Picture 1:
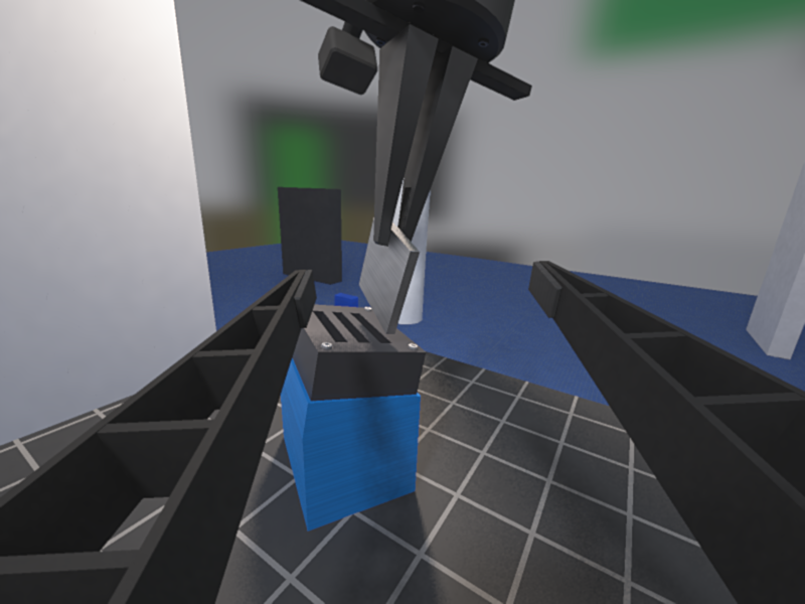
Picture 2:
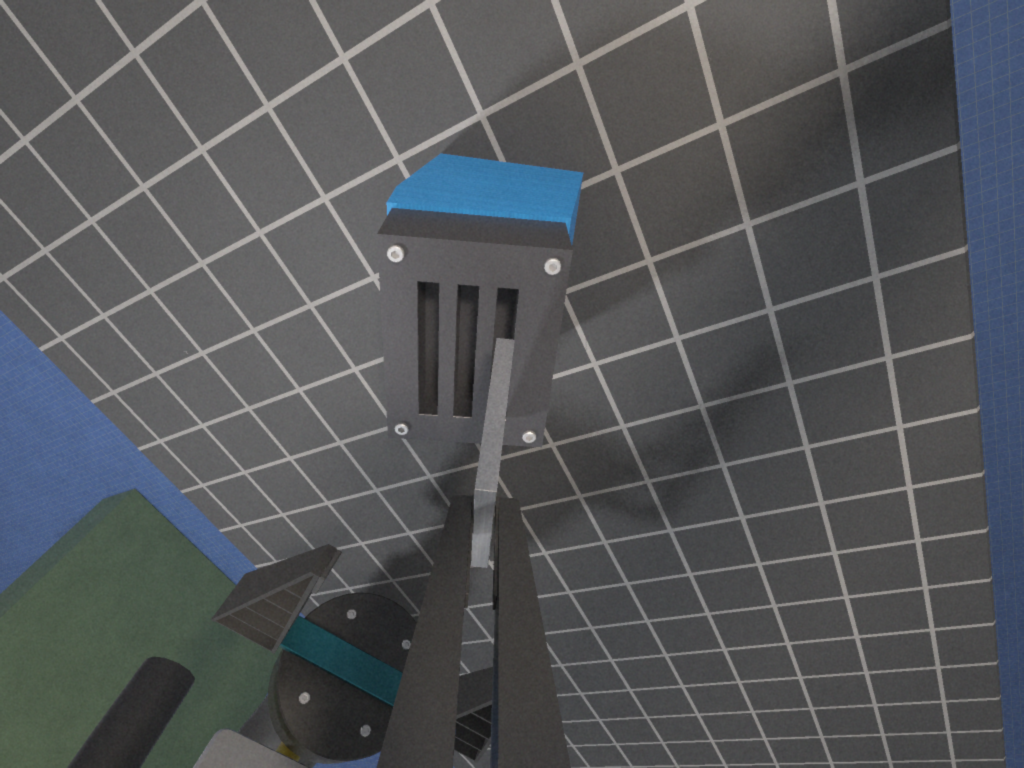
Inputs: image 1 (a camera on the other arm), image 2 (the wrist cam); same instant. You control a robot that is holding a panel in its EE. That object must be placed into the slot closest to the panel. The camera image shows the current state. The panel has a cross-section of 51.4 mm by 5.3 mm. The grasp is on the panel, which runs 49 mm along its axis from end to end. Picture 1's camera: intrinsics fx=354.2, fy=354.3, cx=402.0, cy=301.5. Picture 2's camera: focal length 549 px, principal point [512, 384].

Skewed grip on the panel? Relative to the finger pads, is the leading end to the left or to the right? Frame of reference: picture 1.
Right
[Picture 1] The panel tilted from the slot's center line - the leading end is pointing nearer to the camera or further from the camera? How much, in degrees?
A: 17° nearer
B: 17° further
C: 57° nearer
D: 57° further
B
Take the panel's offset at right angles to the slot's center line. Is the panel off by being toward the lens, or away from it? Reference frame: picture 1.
Toward the lens, 3.8 mm.
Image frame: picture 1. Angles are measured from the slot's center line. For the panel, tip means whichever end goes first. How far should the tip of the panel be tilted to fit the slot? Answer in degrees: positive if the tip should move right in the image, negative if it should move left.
+3°
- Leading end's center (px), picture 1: [375, 307]
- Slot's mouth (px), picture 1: [369, 326]
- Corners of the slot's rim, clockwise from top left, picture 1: [350, 312], [359, 313], [392, 343], [380, 342]
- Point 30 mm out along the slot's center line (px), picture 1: [377, 278]
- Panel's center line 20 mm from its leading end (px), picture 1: [382, 278]
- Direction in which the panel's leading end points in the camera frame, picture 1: [-0.25, 0.83, 0.49]
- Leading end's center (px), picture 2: [500, 391]
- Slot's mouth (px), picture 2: [502, 359]
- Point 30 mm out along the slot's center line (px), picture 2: [501, 412]
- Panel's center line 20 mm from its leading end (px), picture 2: [493, 443]
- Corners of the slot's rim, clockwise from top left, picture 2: [497, 287], [519, 289], [505, 419], [487, 418]
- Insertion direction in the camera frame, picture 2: [-0.01, -0.57, 0.82]
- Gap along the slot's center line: 13.3 mm
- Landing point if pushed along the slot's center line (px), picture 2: [500, 369]
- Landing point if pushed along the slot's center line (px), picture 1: [371, 328]
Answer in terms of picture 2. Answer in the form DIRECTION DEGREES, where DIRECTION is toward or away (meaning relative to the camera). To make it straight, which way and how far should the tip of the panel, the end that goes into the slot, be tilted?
away 17
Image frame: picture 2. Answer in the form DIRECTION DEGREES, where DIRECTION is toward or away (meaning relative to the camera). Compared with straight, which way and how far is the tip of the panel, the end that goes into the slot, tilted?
toward 17
